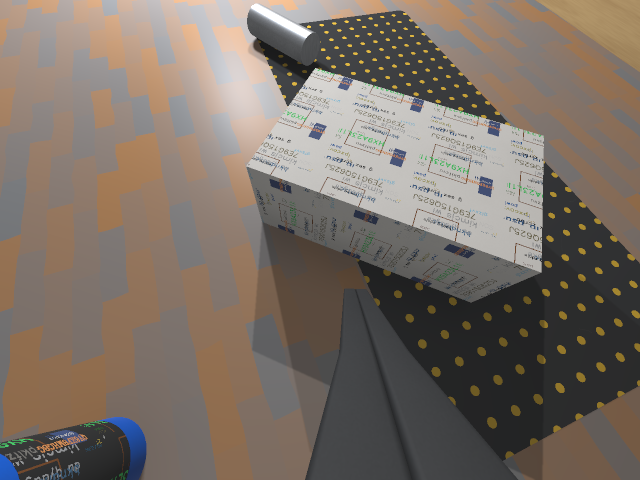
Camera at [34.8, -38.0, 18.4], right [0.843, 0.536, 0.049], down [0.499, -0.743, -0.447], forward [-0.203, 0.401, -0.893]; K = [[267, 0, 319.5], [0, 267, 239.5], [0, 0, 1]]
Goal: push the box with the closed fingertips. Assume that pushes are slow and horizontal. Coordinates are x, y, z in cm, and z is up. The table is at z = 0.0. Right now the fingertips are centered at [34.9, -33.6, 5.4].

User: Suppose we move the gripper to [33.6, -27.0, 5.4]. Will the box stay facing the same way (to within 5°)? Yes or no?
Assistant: Yes

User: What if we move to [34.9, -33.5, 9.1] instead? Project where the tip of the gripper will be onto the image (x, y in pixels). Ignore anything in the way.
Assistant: [372, 262]

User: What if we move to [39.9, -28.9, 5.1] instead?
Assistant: [475, 272]

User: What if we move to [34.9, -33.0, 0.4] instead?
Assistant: [346, 305]
